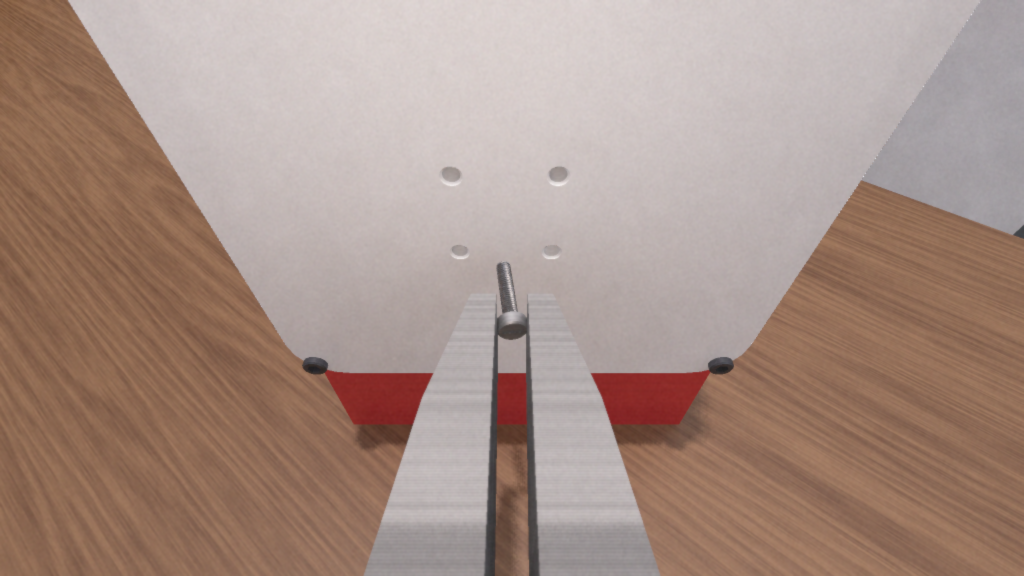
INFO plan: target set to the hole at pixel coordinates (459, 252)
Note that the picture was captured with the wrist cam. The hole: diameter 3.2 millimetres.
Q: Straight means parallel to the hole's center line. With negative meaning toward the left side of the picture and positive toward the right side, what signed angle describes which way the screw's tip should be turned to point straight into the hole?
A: +7°
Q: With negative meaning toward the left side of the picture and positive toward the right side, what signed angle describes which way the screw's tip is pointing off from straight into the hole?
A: -7°
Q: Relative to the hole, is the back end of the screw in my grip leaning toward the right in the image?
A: Yes
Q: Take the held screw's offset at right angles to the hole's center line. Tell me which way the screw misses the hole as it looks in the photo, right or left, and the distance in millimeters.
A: Right, 9 millimeters
